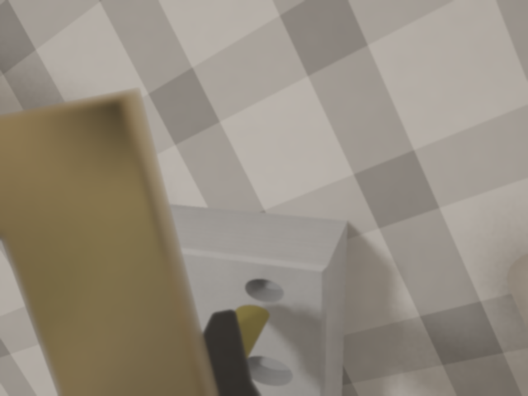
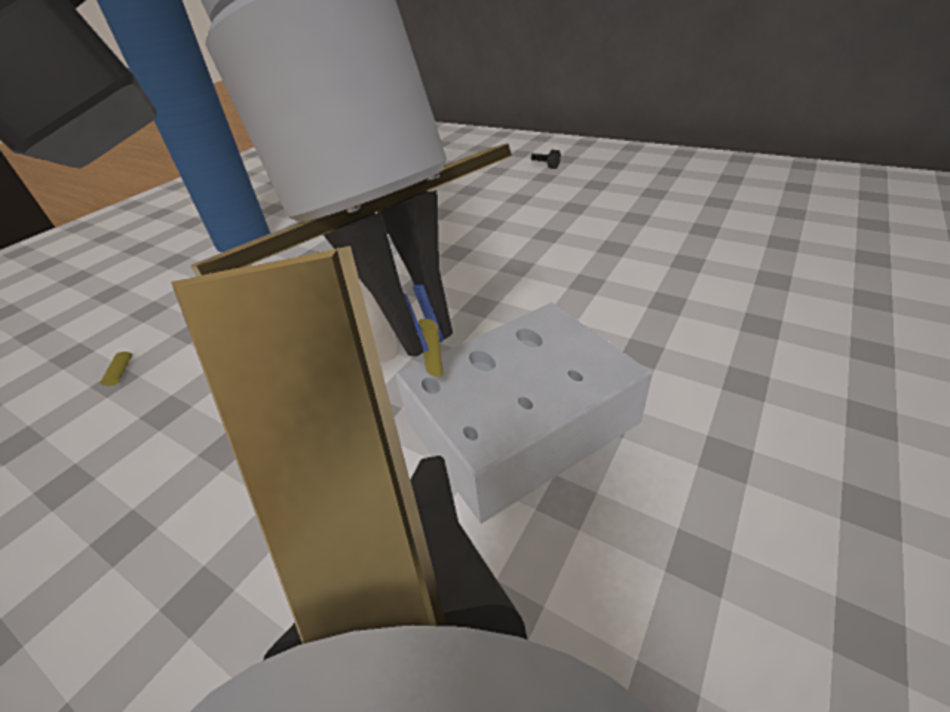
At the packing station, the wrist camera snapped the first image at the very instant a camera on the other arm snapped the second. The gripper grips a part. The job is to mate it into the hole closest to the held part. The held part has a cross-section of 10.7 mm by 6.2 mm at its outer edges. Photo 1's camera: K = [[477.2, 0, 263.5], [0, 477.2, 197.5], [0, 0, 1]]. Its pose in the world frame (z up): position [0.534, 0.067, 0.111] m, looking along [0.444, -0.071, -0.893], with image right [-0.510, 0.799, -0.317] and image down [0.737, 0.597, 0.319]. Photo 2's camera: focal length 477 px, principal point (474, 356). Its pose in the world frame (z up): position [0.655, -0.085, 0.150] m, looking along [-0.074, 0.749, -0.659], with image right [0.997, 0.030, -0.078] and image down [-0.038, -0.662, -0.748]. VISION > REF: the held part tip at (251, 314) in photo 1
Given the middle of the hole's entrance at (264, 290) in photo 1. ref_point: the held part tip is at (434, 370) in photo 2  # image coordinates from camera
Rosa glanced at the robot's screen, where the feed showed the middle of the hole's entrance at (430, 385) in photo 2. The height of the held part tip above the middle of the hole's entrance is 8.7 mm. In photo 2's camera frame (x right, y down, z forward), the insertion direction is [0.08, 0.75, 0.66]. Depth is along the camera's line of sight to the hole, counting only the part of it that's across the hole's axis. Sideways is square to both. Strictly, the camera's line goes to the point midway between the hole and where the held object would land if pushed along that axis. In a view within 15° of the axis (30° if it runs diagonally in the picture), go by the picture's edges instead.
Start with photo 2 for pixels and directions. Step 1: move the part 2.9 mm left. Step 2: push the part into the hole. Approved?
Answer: No. Tilt the part's tail end 2 degrees left, pivoting on its tip. Twist it 10 degrees clockwise, as seen from its tail end. Then make that move, and slide it straight in.
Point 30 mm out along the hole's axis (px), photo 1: (224, 352)
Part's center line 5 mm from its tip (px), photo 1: (245, 324)
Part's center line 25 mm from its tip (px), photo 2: (428, 326)
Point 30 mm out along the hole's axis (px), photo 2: (421, 336)
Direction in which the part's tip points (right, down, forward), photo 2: [0.05, 0.76, 0.64]
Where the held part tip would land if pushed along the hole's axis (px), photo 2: (436, 384)
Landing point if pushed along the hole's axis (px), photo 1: (261, 298)
